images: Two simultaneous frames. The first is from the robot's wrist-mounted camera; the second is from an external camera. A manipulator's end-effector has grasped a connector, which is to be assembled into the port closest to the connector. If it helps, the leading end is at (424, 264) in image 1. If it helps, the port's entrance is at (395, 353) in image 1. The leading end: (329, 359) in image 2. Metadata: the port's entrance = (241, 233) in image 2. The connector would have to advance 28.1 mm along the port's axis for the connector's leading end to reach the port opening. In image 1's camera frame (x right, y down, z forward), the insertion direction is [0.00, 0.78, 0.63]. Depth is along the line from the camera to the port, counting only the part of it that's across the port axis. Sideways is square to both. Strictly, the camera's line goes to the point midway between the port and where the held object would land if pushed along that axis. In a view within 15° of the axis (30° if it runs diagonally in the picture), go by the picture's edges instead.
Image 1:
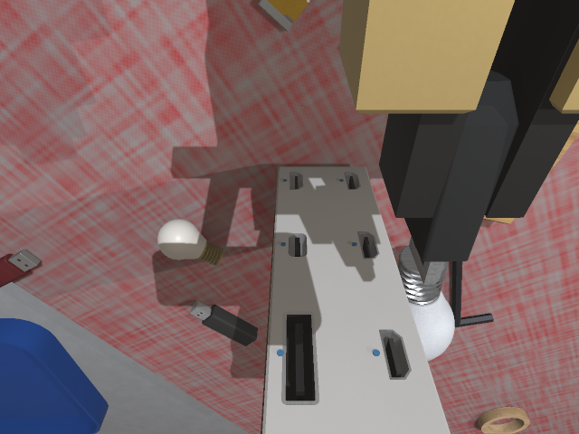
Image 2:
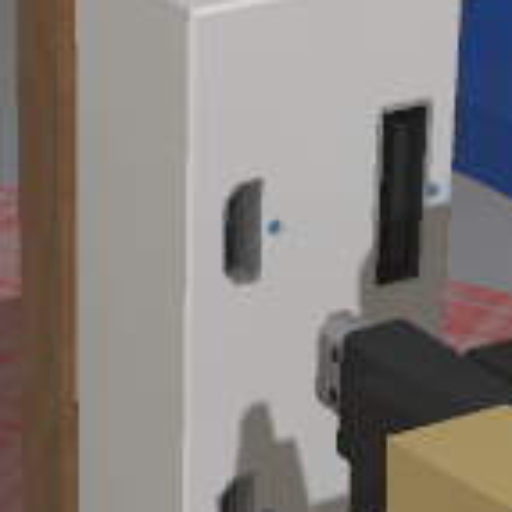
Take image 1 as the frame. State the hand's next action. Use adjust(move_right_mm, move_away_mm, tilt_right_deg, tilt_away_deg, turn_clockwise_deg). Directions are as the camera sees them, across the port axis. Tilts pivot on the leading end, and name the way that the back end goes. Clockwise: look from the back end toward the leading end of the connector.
adjust(-0.3, -8.1, 1, 0, 0)
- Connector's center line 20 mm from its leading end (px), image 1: (443, 197)
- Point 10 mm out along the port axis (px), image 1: (402, 332)
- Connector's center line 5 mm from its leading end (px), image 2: (351, 373)
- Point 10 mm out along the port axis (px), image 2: (280, 258)
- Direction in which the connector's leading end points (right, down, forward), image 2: [-0.50, -0.39, 0.77]
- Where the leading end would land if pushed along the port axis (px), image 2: (217, 285)
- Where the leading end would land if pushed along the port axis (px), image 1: (403, 332)
